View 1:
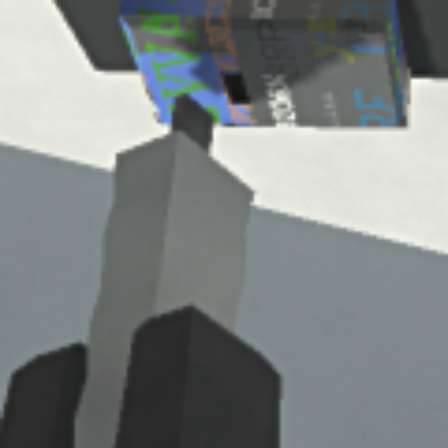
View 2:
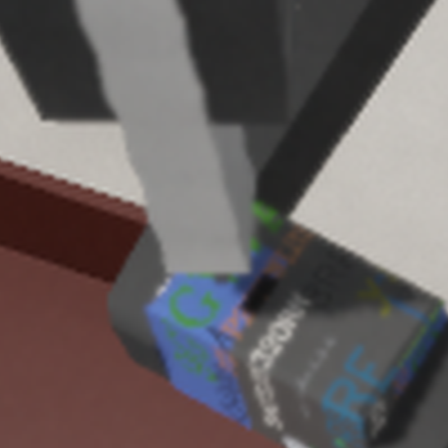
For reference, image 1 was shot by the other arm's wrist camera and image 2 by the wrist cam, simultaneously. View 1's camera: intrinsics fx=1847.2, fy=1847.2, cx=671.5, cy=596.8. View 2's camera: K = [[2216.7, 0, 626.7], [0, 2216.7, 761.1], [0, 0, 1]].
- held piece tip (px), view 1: [195, 106]
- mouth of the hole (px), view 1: [235, 88]
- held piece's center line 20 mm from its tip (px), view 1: [169, 298]
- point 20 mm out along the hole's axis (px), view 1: [212, 278]
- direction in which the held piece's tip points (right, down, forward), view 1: [0.00, -0.92, 0.40]
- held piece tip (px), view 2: [223, 266]
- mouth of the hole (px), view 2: [258, 294]
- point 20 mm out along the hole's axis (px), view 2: [225, 170]
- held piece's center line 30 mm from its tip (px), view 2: [164, 63]
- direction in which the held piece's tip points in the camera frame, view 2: [-0.02, 0.31, 0.95]
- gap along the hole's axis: 0.002 m
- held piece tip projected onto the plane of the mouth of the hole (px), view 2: [227, 278]
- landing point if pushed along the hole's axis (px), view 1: [197, 87]
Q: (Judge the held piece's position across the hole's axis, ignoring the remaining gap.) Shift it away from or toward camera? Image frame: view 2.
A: Toward
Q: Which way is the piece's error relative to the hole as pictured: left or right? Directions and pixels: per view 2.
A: Left
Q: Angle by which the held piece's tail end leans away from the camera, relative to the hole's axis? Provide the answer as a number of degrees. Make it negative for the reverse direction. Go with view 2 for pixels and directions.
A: 0
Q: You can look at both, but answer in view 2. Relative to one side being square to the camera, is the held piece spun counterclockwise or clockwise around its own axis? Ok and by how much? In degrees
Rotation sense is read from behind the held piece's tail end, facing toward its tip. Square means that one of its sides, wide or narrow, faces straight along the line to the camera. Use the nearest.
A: Can't tell exactly from this view: somewhere between 30 degrees clockwise and 2 degrees clockwise. A closer look or another angle would help.
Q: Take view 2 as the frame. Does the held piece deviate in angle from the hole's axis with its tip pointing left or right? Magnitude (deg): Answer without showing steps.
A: 0 degrees
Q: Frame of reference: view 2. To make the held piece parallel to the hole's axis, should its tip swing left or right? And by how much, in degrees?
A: 0 degrees
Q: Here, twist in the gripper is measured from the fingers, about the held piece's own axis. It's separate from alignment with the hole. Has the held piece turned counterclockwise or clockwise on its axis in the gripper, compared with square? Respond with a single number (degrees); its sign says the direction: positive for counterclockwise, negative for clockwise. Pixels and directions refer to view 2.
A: 0
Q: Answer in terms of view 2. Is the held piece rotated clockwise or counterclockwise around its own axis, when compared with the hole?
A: counterclockwise
